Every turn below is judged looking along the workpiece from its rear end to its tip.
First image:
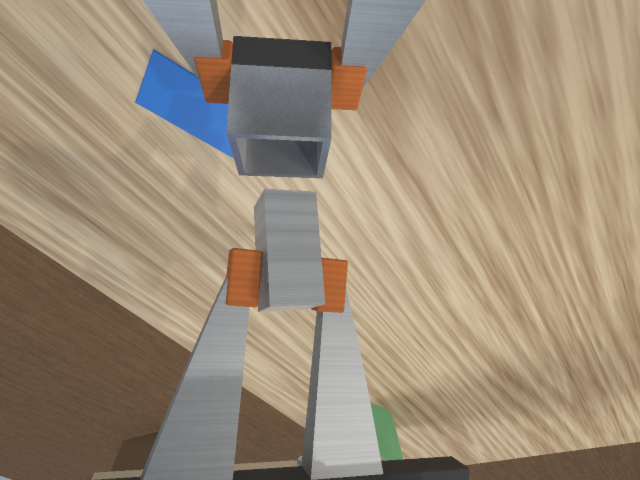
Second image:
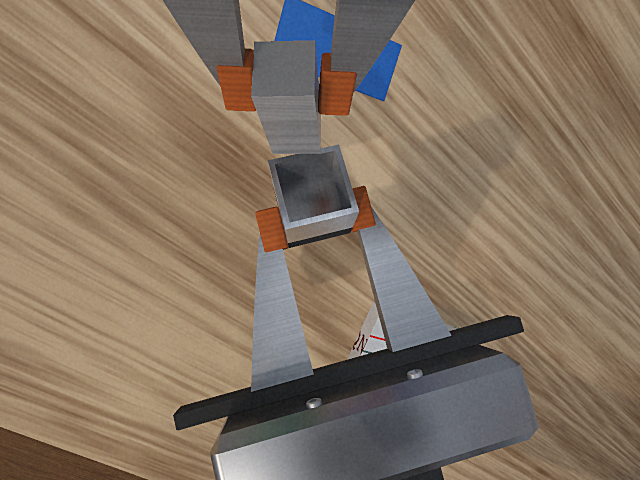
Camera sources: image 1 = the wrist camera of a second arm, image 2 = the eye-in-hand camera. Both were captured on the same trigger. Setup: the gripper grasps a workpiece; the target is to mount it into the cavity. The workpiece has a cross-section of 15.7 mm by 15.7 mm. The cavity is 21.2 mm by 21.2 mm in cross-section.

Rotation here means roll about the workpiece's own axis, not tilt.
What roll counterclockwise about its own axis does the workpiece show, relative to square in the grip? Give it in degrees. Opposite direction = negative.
0.0

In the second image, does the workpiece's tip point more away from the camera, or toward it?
away
